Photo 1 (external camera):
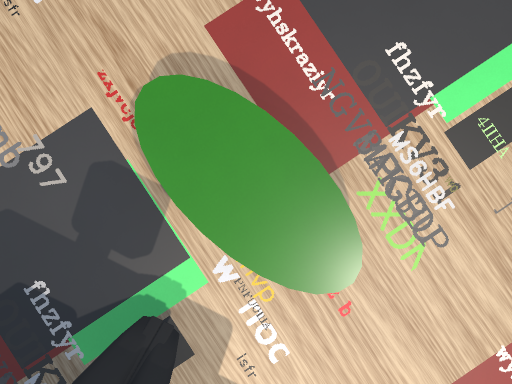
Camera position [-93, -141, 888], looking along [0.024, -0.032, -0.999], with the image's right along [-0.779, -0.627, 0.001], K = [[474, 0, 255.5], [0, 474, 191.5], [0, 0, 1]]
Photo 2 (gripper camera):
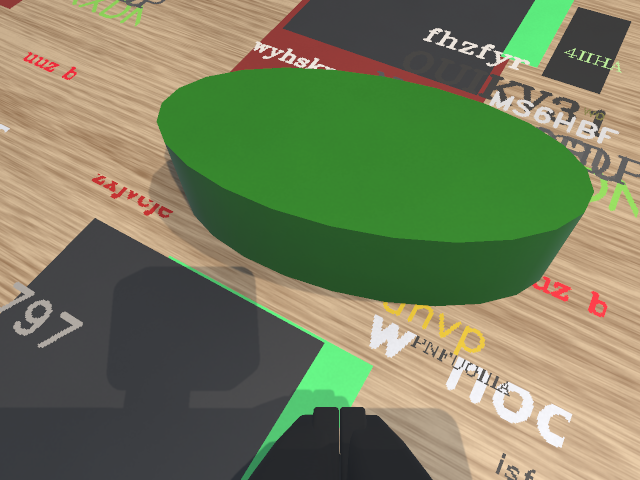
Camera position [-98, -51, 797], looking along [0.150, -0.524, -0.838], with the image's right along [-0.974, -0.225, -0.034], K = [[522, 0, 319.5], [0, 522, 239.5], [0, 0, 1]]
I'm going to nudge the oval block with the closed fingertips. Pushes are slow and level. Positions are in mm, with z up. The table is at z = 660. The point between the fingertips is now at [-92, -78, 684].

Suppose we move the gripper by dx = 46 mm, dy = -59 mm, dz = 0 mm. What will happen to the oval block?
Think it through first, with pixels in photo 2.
The push goes from [339, 424] to [223, 177].
In photo 2, it goes mostly up.
The center of mass is at [358, 183]. Projected to the push's height, it's at [359, 168].
The push's line passes left of the center of mass.
Pushing up, left of the center of mass, turns it clockwise.
Answer: It slides, and turns clockwise by about 15° (seen from above).
